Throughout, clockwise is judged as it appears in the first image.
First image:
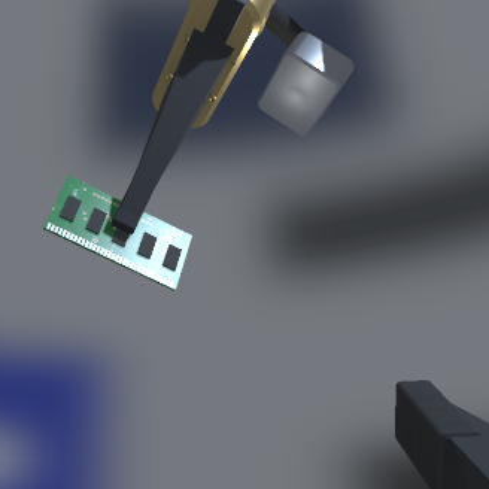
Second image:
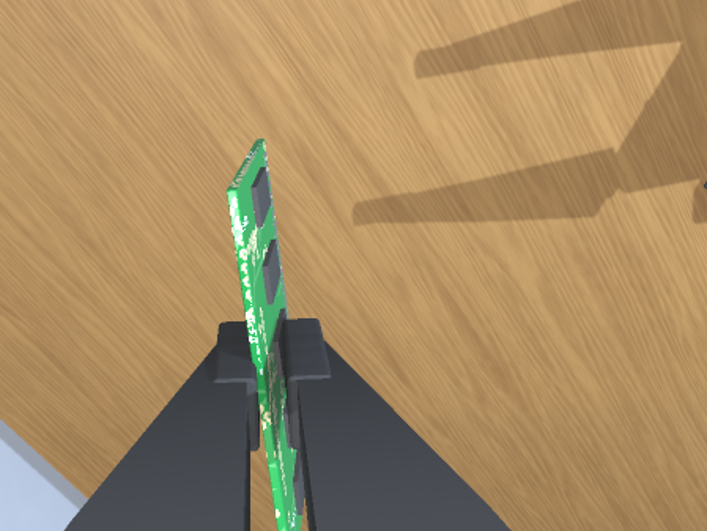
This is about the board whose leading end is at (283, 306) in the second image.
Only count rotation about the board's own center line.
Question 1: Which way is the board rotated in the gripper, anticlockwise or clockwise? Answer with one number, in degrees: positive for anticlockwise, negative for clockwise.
-5.0
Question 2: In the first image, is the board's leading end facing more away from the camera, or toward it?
Toward
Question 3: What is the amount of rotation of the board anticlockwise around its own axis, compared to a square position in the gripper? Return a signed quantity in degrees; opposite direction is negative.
-5.0
